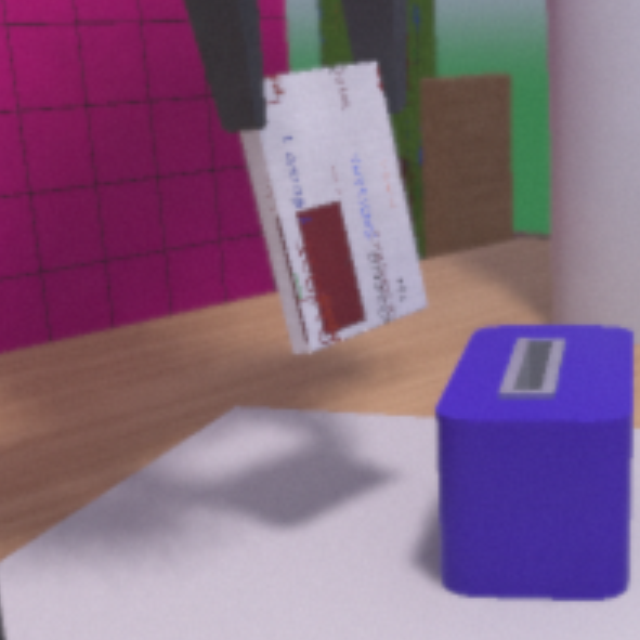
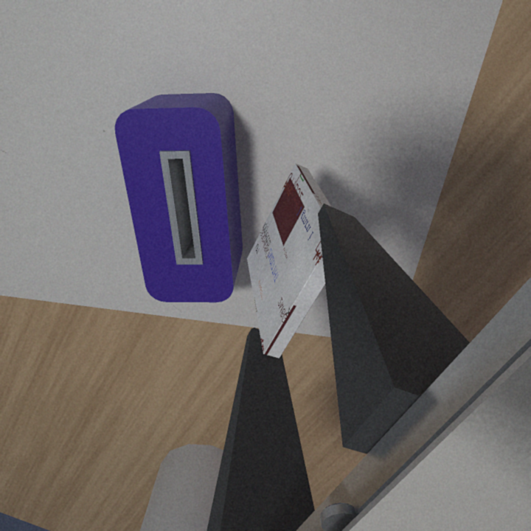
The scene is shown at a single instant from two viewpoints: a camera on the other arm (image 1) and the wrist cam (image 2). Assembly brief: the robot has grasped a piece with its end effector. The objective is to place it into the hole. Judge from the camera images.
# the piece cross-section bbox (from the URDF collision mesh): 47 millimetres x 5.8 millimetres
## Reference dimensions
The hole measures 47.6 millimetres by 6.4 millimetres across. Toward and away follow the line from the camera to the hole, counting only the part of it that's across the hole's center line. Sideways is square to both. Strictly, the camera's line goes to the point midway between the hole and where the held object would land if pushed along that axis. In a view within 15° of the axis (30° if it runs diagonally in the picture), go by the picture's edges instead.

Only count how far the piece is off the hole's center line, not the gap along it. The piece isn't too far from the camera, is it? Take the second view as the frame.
No, it isn't.

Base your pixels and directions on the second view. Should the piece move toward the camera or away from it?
away

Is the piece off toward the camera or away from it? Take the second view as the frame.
toward

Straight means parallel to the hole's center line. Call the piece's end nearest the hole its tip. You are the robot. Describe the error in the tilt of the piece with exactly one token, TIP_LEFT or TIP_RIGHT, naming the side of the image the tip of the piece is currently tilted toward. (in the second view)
TIP_LEFT

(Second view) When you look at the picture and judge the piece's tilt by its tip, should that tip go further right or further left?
The tip should go further right.

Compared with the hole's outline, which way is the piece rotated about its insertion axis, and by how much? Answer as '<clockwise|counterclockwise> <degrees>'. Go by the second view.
clockwise 27

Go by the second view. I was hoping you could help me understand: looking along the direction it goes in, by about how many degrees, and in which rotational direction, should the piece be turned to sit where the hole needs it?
27° counterclockwise

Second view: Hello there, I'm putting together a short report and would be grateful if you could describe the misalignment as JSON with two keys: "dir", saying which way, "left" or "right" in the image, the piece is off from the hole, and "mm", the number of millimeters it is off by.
{"dir": "right", "mm": 38.4}

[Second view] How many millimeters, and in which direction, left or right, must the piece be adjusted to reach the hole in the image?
38.4 mm, left

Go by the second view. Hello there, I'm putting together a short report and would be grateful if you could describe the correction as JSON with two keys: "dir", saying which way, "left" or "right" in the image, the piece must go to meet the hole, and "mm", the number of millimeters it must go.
{"dir": "left", "mm": 38.4}
